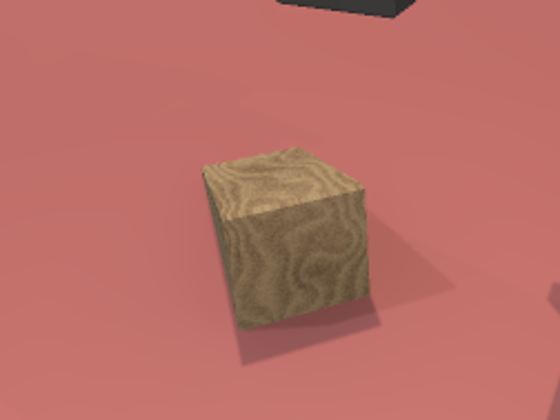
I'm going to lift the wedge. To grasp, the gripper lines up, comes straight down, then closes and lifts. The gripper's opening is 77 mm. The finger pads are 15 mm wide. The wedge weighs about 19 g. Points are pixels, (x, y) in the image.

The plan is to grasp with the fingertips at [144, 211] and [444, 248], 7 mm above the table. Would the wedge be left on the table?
No
